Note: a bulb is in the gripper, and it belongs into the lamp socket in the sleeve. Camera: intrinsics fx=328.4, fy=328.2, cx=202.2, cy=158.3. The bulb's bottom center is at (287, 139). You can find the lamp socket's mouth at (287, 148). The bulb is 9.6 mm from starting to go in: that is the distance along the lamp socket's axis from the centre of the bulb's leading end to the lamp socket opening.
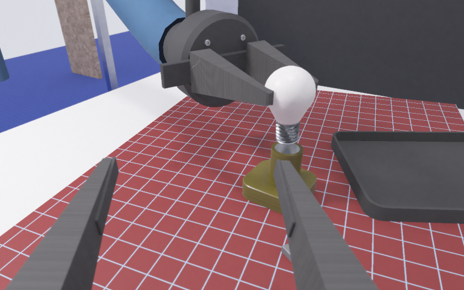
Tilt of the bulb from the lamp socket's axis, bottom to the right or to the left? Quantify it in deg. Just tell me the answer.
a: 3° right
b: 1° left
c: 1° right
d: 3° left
a
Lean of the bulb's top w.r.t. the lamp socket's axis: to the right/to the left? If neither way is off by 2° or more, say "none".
Left
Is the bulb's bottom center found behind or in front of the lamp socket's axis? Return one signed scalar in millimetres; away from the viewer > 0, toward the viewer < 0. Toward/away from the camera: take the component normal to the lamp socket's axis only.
-4.2
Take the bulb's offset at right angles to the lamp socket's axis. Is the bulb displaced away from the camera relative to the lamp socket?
No
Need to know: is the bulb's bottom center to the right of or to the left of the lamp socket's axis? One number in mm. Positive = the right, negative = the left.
-0.9
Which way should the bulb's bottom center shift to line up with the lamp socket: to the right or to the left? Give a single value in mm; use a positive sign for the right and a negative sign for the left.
+0.9
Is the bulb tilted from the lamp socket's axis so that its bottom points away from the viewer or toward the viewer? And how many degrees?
Away, 5°
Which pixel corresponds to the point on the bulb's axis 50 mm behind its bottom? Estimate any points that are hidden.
(290, 73)
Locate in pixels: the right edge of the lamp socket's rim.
(299, 149)
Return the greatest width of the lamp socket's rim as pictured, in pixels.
25 px
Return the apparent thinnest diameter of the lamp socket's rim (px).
12 px
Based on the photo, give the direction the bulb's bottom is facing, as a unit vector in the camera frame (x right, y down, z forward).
[0.11, 0.81, 0.58]
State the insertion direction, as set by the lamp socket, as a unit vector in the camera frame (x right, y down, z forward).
[0.04, 0.85, 0.52]
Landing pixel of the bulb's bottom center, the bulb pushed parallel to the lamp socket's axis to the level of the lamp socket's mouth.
(285, 150)
